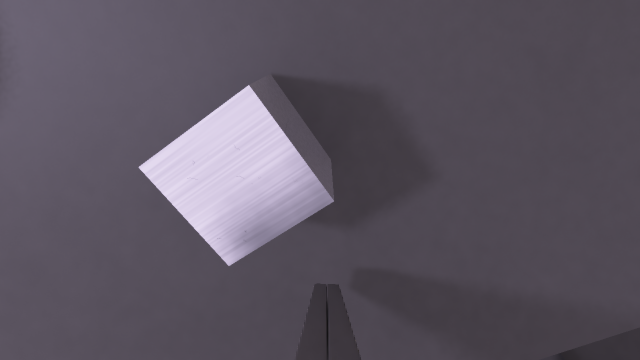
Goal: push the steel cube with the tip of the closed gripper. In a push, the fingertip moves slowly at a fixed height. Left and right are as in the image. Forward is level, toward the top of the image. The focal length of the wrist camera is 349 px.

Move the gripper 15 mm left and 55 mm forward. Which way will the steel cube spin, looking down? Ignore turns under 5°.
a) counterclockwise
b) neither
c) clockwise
a

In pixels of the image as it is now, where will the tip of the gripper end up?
[286, 165]

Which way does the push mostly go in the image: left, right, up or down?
up

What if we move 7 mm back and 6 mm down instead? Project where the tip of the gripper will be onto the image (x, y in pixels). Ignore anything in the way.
[326, 296]
